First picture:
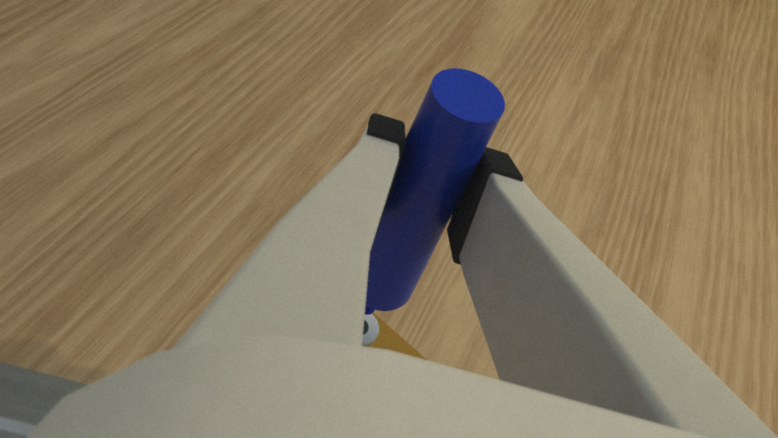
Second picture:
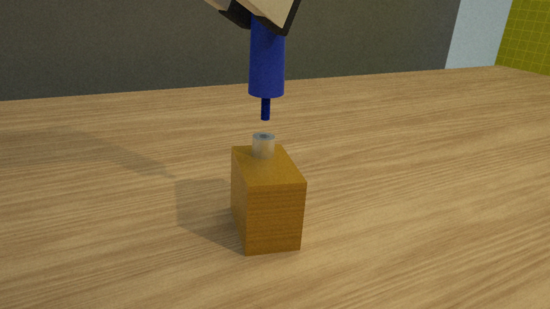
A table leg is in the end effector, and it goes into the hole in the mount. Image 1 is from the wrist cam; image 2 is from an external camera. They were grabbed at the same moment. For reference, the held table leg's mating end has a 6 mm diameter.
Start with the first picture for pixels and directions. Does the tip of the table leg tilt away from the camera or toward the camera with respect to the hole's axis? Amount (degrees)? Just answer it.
away, 2°
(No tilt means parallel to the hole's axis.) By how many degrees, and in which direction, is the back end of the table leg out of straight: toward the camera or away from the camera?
2°, toward the camera
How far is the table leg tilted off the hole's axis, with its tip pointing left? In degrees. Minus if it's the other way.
1
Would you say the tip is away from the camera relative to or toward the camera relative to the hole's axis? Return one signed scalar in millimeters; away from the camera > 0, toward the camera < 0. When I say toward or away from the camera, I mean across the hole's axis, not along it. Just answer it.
0.4
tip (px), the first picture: (366, 307)
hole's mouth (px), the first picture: (358, 326)
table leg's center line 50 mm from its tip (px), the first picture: (409, 218)
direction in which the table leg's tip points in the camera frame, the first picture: [-0.26, 0.60, 0.75]
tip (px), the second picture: (265, 119)
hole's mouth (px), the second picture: (263, 136)
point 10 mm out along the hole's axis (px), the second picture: (264, 121)
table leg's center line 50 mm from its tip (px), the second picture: (267, 38)
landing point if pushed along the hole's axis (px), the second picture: (264, 136)
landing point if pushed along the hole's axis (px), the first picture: (358, 325)
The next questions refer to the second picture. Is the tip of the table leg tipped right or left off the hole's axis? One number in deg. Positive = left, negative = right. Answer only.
-1
